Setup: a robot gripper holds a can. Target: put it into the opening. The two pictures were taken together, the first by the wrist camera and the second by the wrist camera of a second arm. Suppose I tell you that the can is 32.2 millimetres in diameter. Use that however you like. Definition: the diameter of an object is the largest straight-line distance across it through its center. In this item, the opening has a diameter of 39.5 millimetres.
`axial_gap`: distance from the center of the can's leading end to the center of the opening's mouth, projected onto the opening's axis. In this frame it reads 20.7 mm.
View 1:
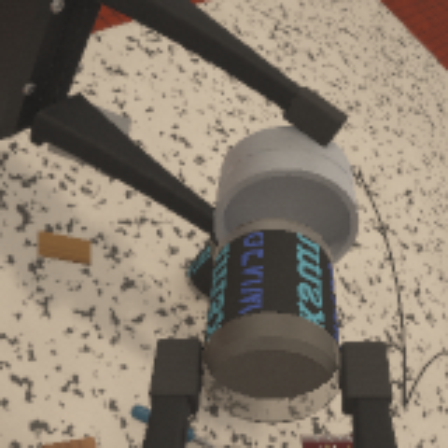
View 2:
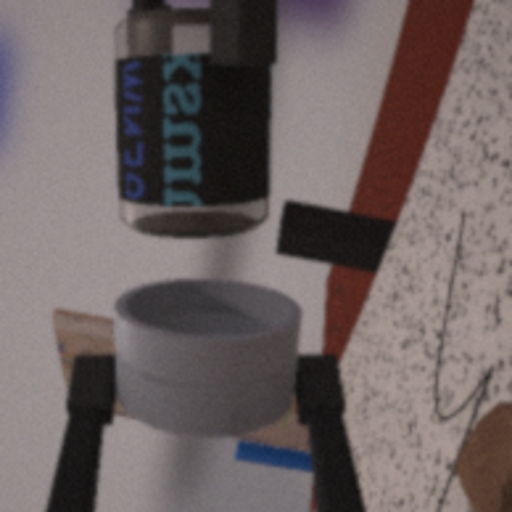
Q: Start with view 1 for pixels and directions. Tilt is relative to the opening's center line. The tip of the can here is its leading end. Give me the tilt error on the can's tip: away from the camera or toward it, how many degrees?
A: Away from the camera, 3°

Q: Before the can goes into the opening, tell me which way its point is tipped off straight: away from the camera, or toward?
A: Away

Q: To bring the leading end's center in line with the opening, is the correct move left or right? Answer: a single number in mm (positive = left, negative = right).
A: -4

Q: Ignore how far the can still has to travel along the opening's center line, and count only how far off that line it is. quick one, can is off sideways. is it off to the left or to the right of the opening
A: to the left

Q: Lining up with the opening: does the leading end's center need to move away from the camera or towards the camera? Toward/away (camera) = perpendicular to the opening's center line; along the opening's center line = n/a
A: away

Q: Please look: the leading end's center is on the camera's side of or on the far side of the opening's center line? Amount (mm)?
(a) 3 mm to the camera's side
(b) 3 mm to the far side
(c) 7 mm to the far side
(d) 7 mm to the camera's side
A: d

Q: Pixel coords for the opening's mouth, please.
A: [286, 227]

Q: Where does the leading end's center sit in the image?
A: [272, 259]

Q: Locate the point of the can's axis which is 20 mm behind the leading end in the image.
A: [272, 313]

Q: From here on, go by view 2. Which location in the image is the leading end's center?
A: [194, 222]

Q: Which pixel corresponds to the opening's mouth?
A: [208, 304]

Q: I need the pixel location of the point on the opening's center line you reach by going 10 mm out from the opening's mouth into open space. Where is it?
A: [210, 263]

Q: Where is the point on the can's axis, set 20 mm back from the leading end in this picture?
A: [193, 130]

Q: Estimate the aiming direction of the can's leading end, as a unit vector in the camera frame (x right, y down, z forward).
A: [0.01, 0.93, 0.36]

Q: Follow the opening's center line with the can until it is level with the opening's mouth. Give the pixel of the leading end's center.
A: [191, 313]

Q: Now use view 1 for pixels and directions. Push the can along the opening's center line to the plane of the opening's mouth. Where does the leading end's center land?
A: [273, 211]

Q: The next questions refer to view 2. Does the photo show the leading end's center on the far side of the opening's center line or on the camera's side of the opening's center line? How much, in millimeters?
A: 7 mm to the camera's side

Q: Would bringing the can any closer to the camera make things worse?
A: Yes
